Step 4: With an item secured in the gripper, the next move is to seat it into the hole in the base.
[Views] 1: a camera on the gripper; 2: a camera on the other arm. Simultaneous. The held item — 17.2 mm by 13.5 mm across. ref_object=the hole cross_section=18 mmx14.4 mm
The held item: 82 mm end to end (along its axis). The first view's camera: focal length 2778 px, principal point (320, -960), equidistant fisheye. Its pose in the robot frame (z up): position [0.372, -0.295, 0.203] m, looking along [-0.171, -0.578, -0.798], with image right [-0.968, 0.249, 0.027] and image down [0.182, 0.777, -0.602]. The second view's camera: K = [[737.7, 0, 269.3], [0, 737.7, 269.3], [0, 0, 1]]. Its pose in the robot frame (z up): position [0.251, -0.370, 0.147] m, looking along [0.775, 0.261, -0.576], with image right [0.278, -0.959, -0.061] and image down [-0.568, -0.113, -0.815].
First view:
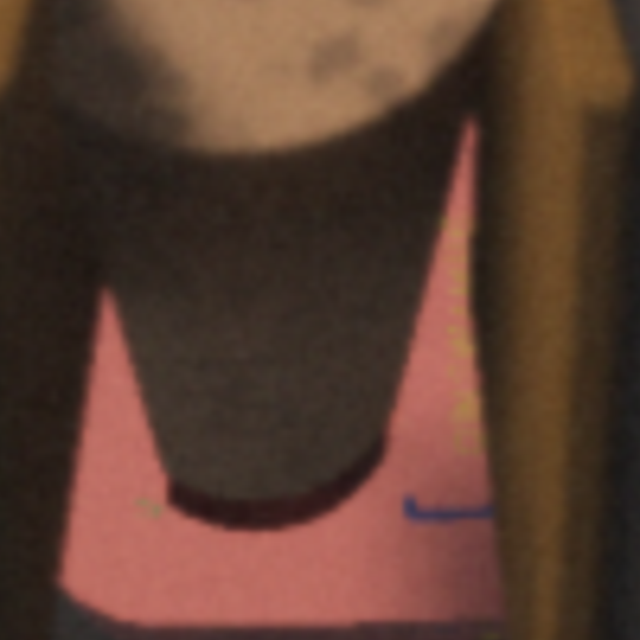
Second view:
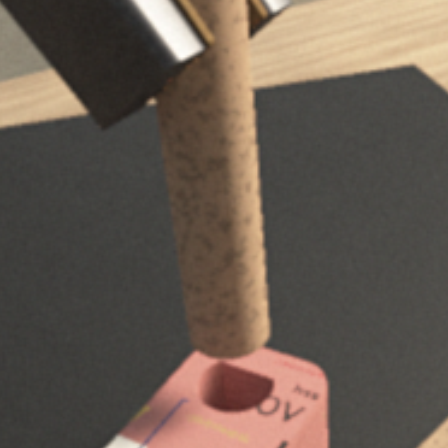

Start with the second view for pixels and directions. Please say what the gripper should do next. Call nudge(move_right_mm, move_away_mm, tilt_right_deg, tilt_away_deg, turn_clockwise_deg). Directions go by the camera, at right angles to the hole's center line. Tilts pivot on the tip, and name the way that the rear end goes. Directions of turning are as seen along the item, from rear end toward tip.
nudge(0.0, -0.2, -1, -1, -2)
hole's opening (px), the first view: (254, 391)
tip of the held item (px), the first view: (252, 353)
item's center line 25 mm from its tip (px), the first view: (248, 264)
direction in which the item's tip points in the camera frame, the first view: [-0.01, 0.60, 0.80]
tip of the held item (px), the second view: (229, 333)
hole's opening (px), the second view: (235, 384)
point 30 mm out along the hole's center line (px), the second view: (222, 278)
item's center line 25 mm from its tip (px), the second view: (218, 236)
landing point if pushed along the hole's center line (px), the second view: (235, 383)
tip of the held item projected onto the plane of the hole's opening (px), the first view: (251, 394)
